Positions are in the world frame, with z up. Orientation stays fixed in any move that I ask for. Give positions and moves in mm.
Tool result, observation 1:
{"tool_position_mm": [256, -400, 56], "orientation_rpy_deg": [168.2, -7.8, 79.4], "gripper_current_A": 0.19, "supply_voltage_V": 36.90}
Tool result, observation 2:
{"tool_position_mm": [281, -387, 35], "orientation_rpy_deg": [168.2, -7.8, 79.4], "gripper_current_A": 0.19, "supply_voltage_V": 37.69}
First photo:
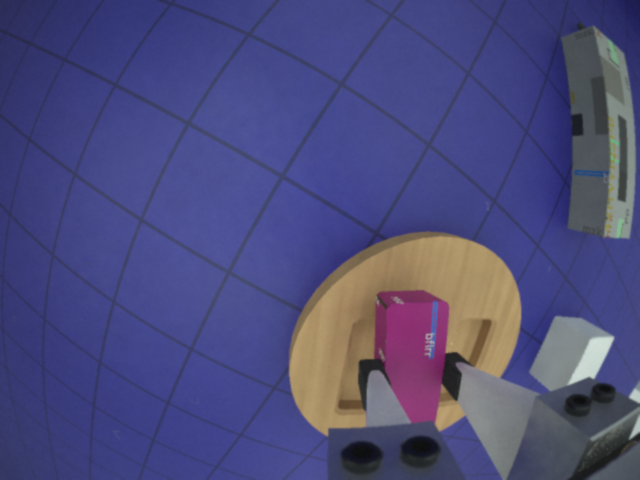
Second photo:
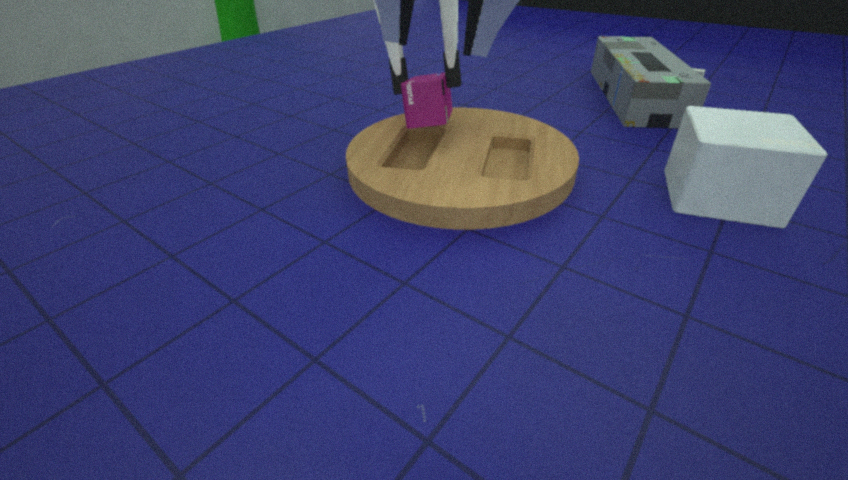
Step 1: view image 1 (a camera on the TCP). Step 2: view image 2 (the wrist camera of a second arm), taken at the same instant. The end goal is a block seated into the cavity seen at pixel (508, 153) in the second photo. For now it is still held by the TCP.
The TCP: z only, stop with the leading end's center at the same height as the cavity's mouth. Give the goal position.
[281, -387, 26]

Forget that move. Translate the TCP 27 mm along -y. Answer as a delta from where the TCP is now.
[0, -27, 0]

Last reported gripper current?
0.19 A
